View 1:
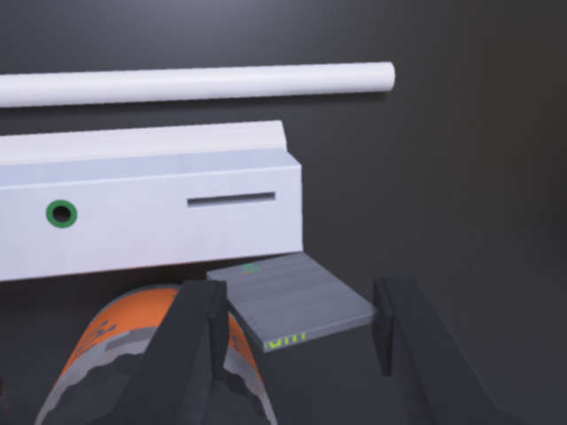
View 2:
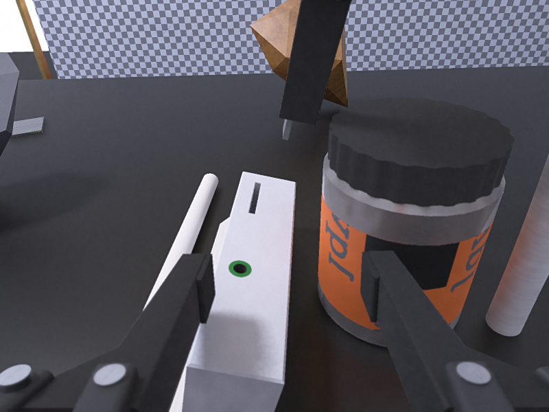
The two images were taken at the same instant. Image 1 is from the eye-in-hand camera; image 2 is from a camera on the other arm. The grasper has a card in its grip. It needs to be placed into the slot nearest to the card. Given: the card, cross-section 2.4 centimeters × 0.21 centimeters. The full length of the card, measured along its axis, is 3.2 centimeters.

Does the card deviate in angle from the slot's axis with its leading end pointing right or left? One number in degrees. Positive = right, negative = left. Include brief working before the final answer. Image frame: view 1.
Leading end at [256, 265]
30 mm back along its center line: [319, 326]
If it were straight, that would be at [281, 331]
The difference has a component of 37.2 px right
At about 5.51 px/mm, that's 37.2 / 5.51 = 6.8 mm
Its rear end leans asin(6.8 / 30) = 13° that way, so its leading end points left
Answer: -13
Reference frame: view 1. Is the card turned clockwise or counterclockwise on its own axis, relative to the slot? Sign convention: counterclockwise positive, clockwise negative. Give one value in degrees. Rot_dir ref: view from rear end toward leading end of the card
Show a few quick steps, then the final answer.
Across its leading end, its midline runs from [206, 276] to [302, 255]
Matched to the slot, that would run from [206, 276] to [302, 255]
So it's rolled about 0°
Answer: 0
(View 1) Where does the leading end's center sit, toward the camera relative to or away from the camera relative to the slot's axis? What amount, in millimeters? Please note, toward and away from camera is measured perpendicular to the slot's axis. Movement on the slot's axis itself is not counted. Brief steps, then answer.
View 1: leading end at [256, 265], slot at [232, 200]
View 2: leading end at [285, 133], slot at [255, 196]
Let g be the gap along the axis, d the offset away from view 1's camera, and s the offset to the right in view 1
s ≈ -0.2 mm
In view 1 it looks 16.0 mm out along the axis: 0.3 g + 0.95 d = 16.0
In view 2 it looks 26.8 mm out along the axis: 0.83 g + 0.16 d + 0.53 s = 26.8
Solving: g = 31.1 mm, d = 7.0 mm
Answer: 7.0 mm away
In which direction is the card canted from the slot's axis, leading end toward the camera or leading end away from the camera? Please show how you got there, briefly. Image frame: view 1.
Leading end at [256, 265]
30 mm back along its center line: [319, 326]
If it were straight, that would be at [281, 331]
The difference has a component of 12.4 px away from the camera
At about 4.75 px/mm, that's 12.4 / 4.75 = 2.6 mm
Its rear end leans asin(2.6 / 30) = 5° that way, so its leading end points toward the camera
Answer: Toward
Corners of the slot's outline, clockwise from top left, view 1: [187, 199], [275, 192], [275, 201], [187, 208]
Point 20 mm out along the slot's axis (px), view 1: [241, 223]
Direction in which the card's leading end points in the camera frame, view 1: [-0.42, -0.29, 0.86]
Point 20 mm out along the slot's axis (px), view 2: [263, 156]
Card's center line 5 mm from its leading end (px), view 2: [288, 121]
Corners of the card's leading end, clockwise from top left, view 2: [282, 128], [287, 129], [287, 140], [282, 139]
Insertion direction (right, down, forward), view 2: [-0.19, 0.80, 0.57]
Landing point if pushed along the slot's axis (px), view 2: [270, 197]
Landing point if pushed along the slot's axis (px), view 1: [239, 222]
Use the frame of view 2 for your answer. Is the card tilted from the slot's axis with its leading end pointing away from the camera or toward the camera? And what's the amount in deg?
14° toward
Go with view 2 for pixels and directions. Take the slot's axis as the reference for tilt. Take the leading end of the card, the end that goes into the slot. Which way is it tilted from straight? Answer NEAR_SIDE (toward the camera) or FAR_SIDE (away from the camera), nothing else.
NEAR_SIDE
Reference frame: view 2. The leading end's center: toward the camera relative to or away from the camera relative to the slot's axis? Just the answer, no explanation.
Away
